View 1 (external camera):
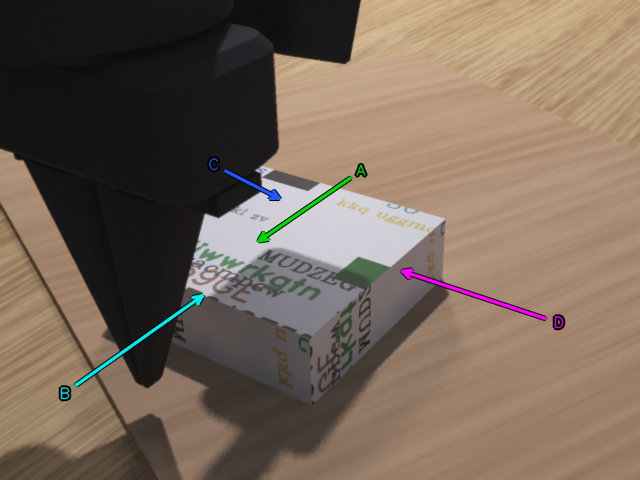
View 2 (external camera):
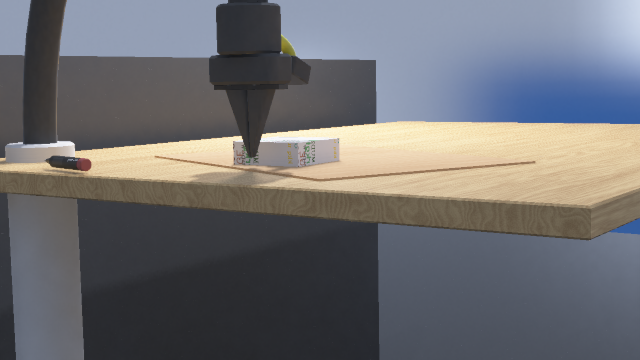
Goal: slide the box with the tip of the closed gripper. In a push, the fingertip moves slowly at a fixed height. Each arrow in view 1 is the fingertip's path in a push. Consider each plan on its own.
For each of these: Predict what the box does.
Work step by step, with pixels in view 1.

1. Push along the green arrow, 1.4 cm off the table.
Center of mass: (281, 267)
Path: (350, 178) to (259, 240)
Looking along the push, its line passes 1.9 cm right of the center of mass.
Pushing on the right turns it counterclockwise.
Answer: It slides, and turns counterclockwise by about 15° (seen from above).

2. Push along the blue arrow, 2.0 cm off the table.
Center of mass: (281, 267)
Path: (225, 171) to (278, 198)
Looking along the push, its line passes 2.9 cm left of the center of mass.
Pushing on the left turns it clockwise.
Answer: It slides, and turns clockwise by about 10° (seen from above).

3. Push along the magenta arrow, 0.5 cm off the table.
Center of mass: (281, 267)
Path: (544, 318) to (402, 271)
Looking along the push, its line passes 3.4 cm right of the center of mass.
Pushing on the right turns it counterclockwise.
Answer: It slides, and turns counterclockwise by about 10° (seen from above).
